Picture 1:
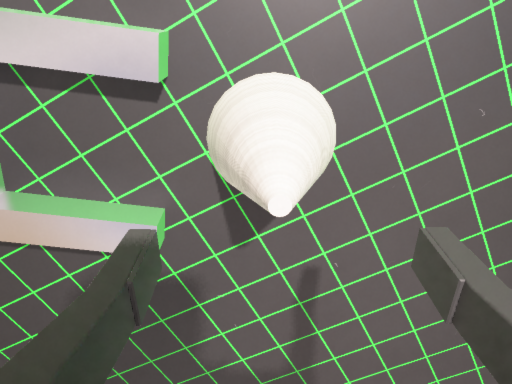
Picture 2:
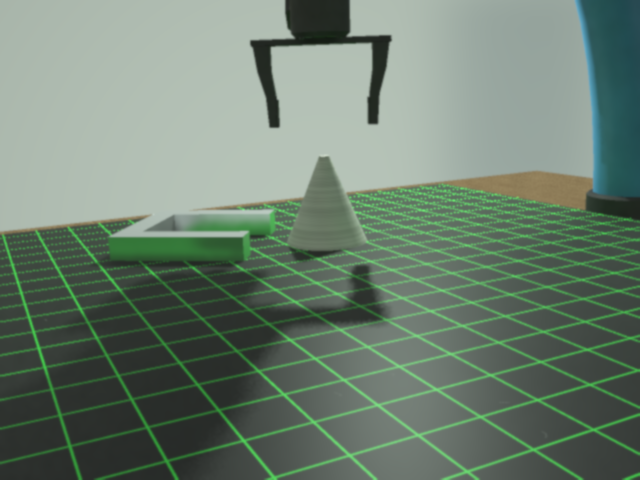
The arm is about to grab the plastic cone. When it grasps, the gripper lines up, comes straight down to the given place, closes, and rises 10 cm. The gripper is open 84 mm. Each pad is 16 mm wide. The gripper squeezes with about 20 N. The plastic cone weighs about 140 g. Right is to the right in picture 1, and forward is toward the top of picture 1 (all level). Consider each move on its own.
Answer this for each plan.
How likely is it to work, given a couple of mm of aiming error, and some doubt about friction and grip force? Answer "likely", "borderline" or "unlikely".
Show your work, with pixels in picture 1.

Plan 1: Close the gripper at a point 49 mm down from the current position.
Open fingertips: [185, 185] and [371, 184]
Their height above the table: 63 mm
Way in: clear.
The fingers overlap it by 21 mm from their tips.
Width at the pads: 25 mm
Once gripped, the pads press on it about 20° from head-on.
Weight: about 140 g
Center of mass: [273, 153], 0 mm horizontally from the middle of where it's gripped
The pads can hold that.
Answer: likely

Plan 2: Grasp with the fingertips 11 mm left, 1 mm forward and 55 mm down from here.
Open fingertips: [163, 178] and [344, 177]
Their height above the table: 57 mm
Way in: clear.
The fingers overlap it by 27 mm from their tips.
Width at the pads: 30 mm
Once gripped, the pads press on it about 20° from head-on.
Weight: about 140 g
Center of mass: [273, 153], 0 mm horizontally from the middle of where it's gripped
The pads can hold that.
Answer: likely

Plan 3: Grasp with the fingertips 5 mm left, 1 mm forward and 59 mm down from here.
Open fingertips: [178, 174] and [354, 173]
Their height above the table: 53 mm
Way in: clear.
The fingers overlap it by 31 mm from their tips.
Width at the pads: 34 mm
Once gripped, the pads press on it about 20° from head-on.
Weight: about 140 g
Center of mass: [273, 153], 1 mm horizontally from the middle of where it's gripped
The pads can hold that.
Answer: likely

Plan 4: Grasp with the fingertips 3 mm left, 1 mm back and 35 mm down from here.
Open fingertips: [172, 202] and [374, 200]
Their height above the table: 78 mm
Way in: clear.
The fingers overlap it by 6 mm from their tips.
Width at the pads: 14 mm
Once gripped, the pads press on it about 20° from head-on.
Weight: about 140 g
Center of mass: [273, 153], 0 mm horizontally from the middle of where it's gripped
The pads can hold that.
Answer: likely

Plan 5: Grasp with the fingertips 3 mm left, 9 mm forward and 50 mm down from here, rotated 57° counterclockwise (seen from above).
Open fingertips: [223, 233] and [330, 84]
Their height above the table: 63 mm
Way in: clear.
The fingers overlap it by 21 mm from their tips.
Width at the pads: 26 mm
Once gripped, the pads press on it about 20° from head-on.
Weight: about 140 g
Center of mass: [273, 153], 5 mm horizontally from the middle of where it's gripped
The pads can hold that.
Answer: likely

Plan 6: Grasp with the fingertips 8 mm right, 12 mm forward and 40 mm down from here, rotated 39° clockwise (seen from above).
Open fingertips: [217, 103] and [369, 222]
Their height above the table: 72 mm
Way in: clear.
The fingers overlap it by 6 mm from their tips.
They meet a corner or a slope.
That's too steep for friction to hold.
Answer: unlikely
